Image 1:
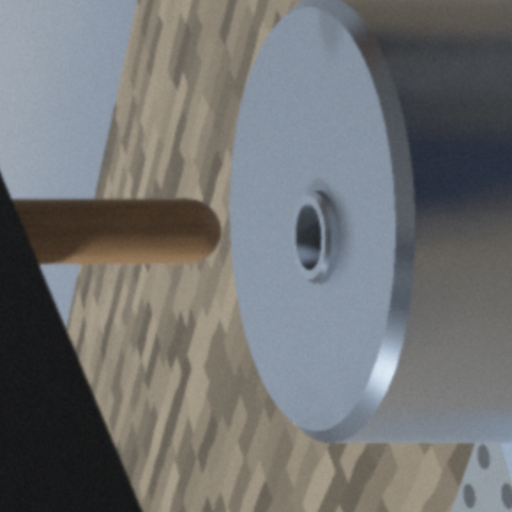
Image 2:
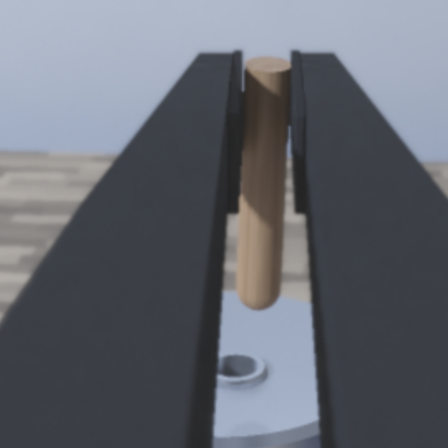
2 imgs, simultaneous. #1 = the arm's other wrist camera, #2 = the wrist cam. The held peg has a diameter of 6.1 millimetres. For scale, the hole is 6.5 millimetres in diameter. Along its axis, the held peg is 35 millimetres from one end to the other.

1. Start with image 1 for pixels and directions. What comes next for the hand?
Swing the held peg's back end 4.0° away from the camera, pivoting on its leading end. Move the held peg 0.06 cm down in the image and 0.43 cm away from the camera. Then guide it straight in.
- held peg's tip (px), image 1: (218, 230)
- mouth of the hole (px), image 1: (308, 237)
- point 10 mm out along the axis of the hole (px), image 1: (205, 237)
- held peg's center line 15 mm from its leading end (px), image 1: (62, 231)
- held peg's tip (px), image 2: (258, 307)
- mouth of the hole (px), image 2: (235, 365)
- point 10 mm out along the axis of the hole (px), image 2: (235, 298)
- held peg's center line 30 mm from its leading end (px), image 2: (266, 98)
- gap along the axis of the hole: 1.01 cm
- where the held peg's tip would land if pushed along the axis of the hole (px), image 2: (258, 376)
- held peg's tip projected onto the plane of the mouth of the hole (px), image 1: (325, 230)

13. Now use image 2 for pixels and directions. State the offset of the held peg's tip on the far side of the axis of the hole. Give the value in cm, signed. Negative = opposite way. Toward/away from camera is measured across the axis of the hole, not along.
-0.30

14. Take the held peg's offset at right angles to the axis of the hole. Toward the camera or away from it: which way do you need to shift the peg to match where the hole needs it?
Away
